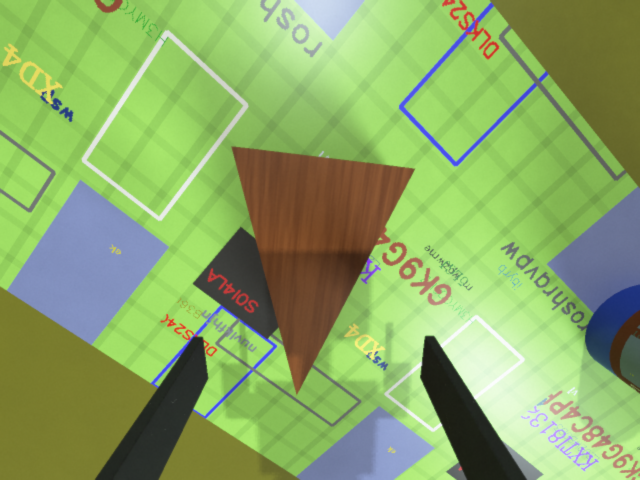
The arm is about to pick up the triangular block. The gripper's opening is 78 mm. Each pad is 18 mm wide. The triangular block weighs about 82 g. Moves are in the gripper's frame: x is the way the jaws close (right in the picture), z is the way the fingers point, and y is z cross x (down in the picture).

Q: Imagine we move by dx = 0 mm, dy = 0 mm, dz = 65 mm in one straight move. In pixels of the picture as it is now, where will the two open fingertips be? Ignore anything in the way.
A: (248, 282) and (383, 281)

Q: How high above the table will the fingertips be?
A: -9 mm

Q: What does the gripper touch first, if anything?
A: The table

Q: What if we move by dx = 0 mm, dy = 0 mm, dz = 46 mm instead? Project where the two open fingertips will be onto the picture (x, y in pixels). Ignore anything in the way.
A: (239, 297) and (391, 297)

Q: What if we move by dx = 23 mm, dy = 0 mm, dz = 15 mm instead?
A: (276, 332) and (464, 331)

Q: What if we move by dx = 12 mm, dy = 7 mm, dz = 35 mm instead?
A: (258, 322) and (419, 321)
